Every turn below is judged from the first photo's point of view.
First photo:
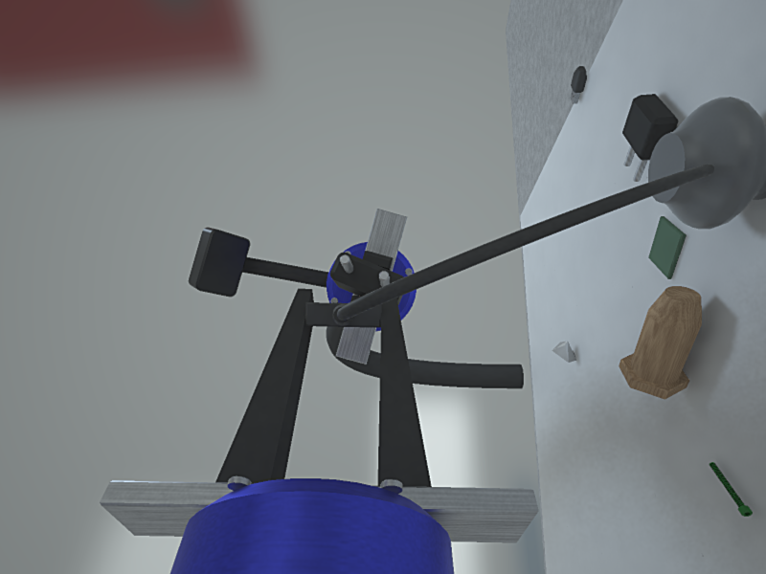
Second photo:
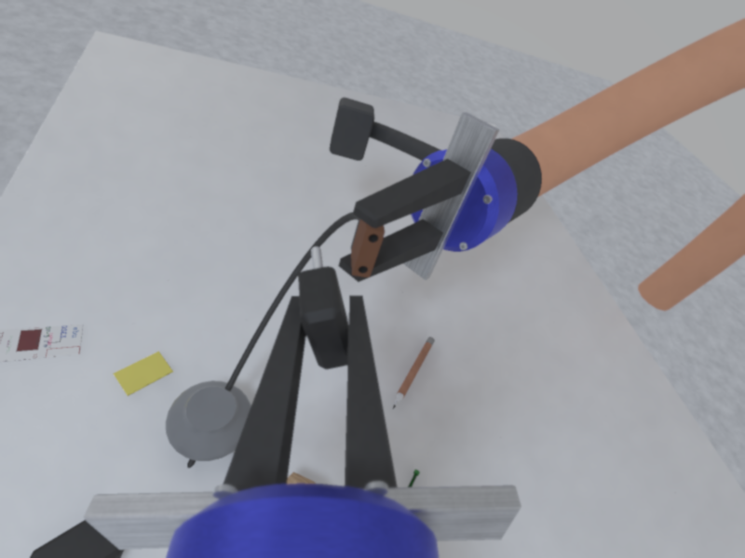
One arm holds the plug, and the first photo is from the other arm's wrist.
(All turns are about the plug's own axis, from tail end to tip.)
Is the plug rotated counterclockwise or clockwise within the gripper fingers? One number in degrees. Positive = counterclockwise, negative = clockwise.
-7

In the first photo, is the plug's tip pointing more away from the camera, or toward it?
Toward
